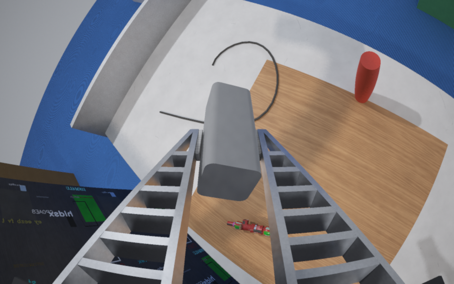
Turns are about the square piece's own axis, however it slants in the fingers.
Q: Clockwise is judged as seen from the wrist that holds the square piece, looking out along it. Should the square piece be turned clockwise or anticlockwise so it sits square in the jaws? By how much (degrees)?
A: 16° anticlockwise
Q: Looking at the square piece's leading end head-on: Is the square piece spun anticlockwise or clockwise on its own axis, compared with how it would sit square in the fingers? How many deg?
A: 16° anticlockwise
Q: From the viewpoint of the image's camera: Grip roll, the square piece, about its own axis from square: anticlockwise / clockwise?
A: clockwise
